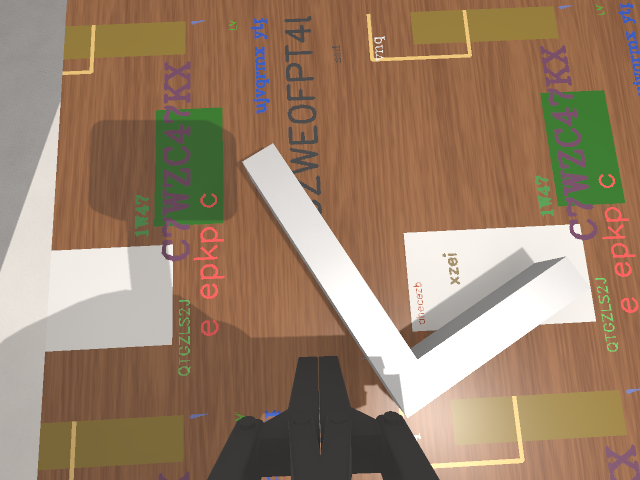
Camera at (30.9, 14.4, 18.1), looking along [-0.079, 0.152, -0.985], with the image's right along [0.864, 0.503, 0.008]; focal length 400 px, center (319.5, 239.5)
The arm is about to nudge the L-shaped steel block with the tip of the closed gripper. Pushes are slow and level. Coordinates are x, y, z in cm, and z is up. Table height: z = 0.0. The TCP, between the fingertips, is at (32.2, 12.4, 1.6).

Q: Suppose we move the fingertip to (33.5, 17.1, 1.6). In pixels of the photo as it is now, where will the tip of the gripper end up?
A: (404, 284)

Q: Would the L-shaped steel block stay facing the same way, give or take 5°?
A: Yes
